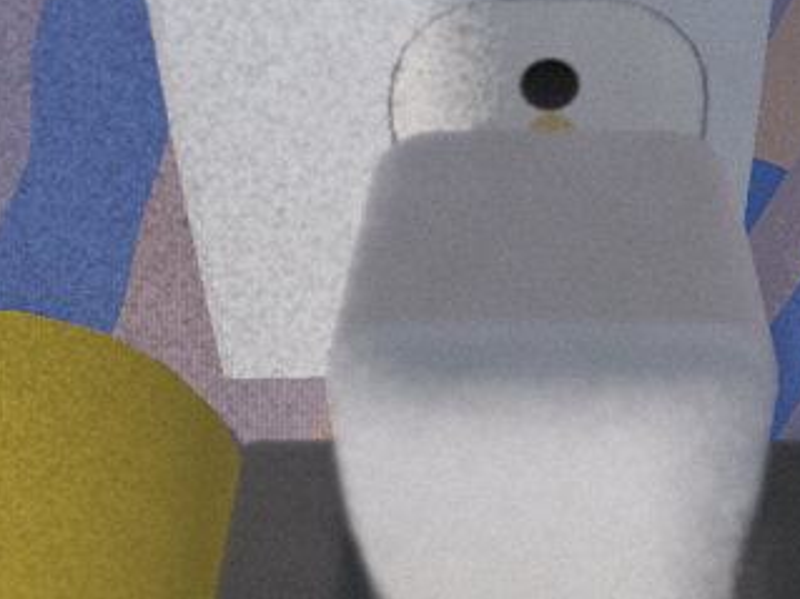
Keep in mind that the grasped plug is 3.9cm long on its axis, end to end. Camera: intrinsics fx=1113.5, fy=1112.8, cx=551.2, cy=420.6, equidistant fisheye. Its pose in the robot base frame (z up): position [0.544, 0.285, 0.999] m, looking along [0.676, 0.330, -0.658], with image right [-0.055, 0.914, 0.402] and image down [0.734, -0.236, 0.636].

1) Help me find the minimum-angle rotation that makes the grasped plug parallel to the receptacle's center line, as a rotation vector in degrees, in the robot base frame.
[-2, 0, 0]
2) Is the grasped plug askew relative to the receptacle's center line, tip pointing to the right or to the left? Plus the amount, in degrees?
right, 2.4 deg
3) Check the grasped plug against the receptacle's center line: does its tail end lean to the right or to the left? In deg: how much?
left, 2.4 deg
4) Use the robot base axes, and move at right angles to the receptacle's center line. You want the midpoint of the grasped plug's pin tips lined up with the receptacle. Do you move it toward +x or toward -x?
-x
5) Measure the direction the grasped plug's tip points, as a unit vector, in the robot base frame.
[-0.02, 0.40, -0.92]
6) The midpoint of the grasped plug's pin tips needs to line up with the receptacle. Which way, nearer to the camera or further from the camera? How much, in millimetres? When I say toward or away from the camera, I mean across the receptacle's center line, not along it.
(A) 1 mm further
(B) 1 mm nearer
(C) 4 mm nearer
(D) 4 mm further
B
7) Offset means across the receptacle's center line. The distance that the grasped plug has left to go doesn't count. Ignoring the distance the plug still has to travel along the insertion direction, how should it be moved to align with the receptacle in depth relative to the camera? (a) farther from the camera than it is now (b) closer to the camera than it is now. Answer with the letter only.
b
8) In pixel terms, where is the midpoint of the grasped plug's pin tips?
(551, 225)
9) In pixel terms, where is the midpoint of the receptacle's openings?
(548, 175)
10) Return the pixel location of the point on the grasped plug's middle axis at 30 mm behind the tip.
(551, 467)
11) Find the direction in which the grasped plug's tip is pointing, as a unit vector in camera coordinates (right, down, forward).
[0.00, -0.69, 0.72]
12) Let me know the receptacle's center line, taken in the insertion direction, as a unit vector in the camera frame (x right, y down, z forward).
[-0.04, -0.69, 0.72]
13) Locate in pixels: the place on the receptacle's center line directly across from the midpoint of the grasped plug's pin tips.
(551, 211)
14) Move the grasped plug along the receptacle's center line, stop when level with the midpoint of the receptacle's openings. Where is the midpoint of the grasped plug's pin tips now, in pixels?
(548, 188)
